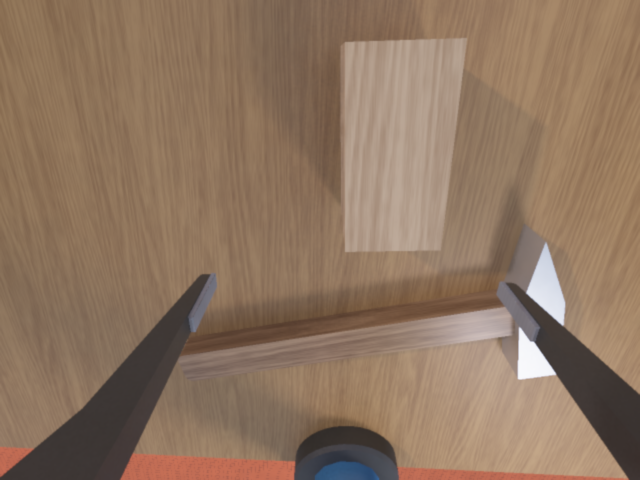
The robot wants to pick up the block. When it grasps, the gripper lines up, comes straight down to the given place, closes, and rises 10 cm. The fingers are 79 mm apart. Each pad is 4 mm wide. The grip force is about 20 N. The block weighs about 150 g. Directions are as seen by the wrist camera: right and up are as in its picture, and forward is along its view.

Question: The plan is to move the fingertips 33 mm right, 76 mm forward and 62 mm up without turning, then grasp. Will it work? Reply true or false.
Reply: true
